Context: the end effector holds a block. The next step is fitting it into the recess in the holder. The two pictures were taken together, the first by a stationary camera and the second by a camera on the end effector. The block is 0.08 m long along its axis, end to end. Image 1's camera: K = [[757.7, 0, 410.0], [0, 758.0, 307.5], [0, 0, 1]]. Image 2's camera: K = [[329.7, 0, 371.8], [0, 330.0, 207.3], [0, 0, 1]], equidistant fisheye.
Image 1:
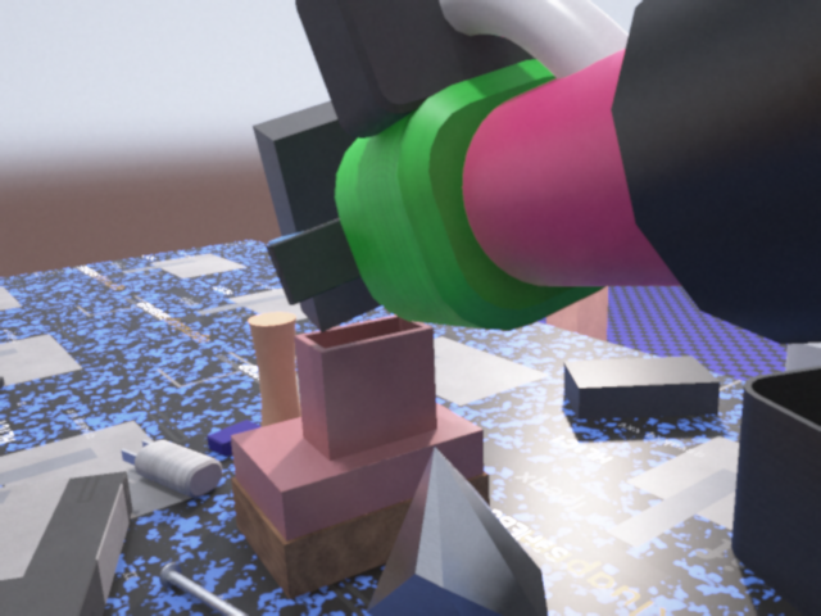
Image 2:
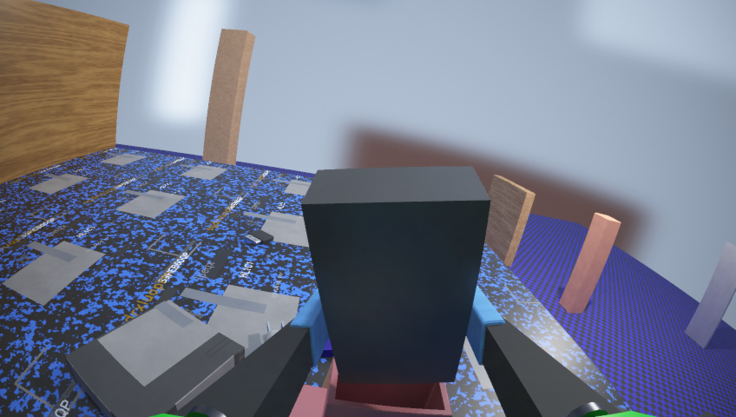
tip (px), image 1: (359, 300)
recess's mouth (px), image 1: (364, 331)
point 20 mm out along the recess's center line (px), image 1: (361, 284)
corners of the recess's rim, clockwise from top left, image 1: (303, 335), (398, 316), (424, 327), (324, 348)
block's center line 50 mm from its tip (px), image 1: (336, 191)
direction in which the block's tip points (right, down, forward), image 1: [0.14, 0.82, 0.56]
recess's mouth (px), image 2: (390, 387)
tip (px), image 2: (397, 363)
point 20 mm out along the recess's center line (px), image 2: (402, 354)
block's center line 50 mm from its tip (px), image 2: (397, 273)
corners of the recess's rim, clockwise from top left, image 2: (339, 363), (437, 375), (445, 410), (334, 399)
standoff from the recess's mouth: 12.6 mm
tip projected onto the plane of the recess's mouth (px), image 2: (390, 383)
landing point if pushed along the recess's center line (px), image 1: (361, 329)
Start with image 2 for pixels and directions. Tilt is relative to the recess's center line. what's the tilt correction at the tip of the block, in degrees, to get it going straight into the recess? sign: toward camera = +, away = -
+17°
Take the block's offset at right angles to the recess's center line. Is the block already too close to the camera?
No
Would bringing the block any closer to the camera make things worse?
No
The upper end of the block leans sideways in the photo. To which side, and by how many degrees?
Left, 10°
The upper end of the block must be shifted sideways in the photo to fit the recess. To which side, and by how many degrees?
Right, 10°
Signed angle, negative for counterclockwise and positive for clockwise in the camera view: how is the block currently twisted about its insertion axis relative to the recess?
2°
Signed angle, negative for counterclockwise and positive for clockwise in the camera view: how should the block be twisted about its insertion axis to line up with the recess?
-2°
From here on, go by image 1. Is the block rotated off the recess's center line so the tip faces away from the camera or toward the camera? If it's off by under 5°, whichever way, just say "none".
away
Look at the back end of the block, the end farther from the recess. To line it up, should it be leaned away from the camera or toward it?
Away
